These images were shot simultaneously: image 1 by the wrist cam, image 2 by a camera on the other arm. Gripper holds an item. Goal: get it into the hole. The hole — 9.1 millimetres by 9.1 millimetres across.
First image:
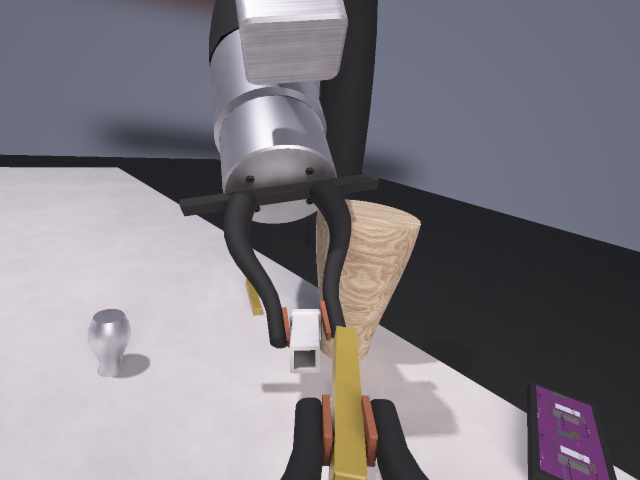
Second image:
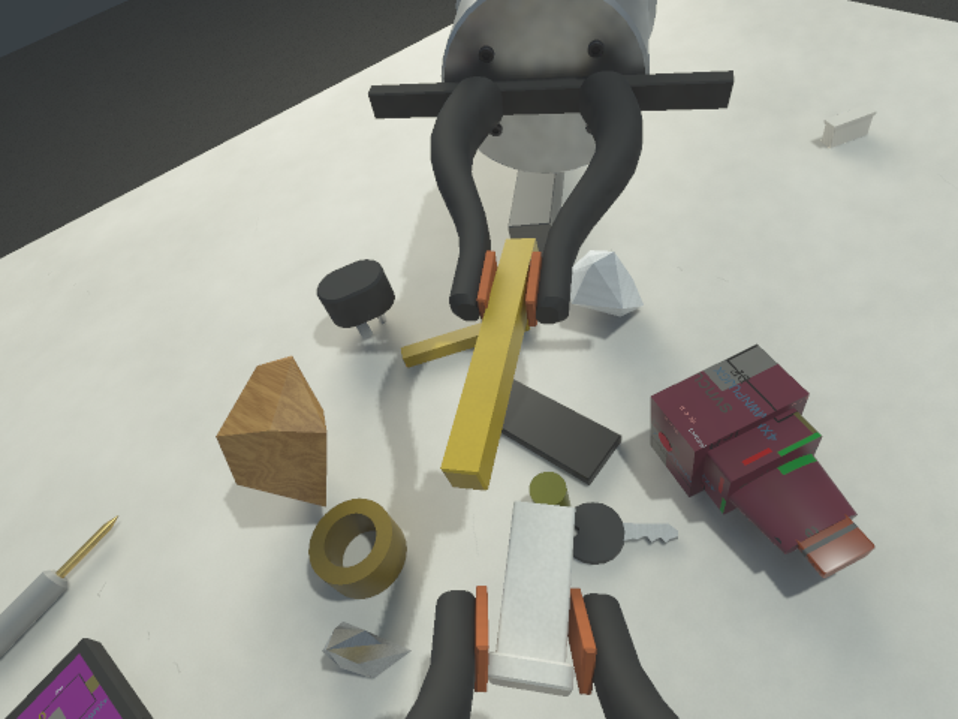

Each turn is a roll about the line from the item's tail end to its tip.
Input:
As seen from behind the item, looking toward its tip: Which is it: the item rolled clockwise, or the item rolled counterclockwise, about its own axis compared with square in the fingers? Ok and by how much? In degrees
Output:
8 degrees clockwise
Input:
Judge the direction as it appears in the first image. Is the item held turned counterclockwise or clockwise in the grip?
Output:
Clockwise
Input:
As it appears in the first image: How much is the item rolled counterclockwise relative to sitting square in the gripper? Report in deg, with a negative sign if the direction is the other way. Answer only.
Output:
-8
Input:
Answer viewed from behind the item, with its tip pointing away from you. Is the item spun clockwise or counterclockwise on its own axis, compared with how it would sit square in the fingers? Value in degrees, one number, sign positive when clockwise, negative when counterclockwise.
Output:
8
